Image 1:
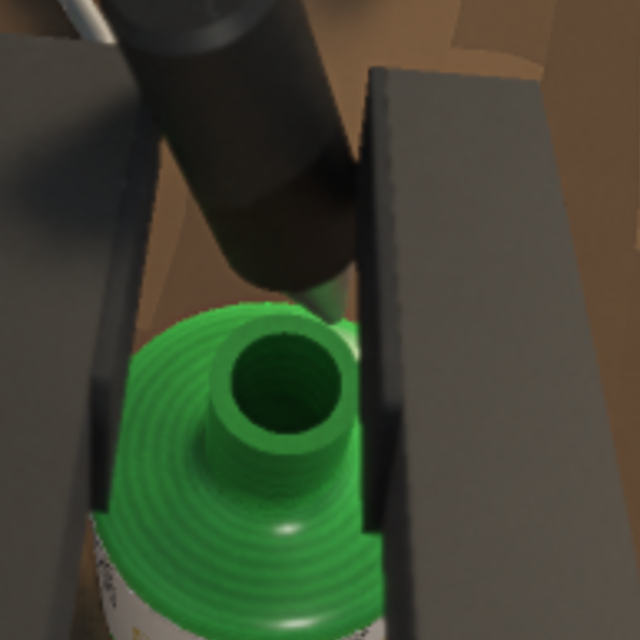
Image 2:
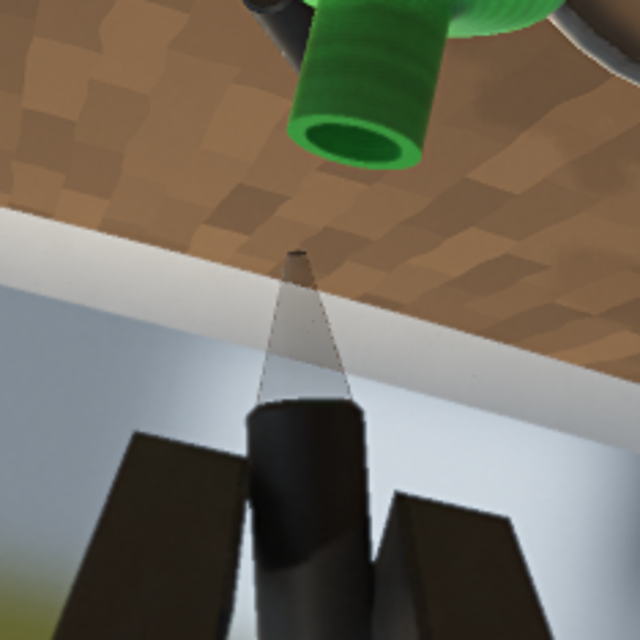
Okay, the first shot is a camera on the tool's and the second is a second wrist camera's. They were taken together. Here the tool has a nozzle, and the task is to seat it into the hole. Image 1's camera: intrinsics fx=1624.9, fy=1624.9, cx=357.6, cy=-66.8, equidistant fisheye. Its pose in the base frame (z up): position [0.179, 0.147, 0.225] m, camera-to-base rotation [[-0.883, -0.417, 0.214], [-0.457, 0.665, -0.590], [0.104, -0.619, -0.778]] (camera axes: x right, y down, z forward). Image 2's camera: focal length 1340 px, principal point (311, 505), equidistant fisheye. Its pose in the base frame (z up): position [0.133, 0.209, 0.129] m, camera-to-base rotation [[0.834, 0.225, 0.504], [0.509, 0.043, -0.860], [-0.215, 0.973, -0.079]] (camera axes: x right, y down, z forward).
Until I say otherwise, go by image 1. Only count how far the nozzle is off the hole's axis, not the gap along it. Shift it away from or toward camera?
Toward
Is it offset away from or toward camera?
Away
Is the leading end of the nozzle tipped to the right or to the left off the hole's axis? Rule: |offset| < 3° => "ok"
Right
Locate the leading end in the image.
(333, 314)
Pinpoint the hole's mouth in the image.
(286, 382)
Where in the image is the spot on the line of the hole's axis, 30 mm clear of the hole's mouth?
(310, 240)
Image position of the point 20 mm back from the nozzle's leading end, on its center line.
(287, 208)
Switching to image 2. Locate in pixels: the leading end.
(296, 253)
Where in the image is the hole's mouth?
(353, 143)
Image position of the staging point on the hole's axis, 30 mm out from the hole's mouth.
(293, 410)
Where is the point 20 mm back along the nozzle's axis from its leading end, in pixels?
(306, 439)
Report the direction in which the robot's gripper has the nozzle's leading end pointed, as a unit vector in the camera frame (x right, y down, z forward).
[-0.05, -1.00, 0.05]
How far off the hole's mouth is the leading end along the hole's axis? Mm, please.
13.1 mm
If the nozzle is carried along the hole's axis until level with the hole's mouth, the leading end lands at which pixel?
(322, 140)
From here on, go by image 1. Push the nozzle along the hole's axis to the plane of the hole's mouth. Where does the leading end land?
(320, 371)
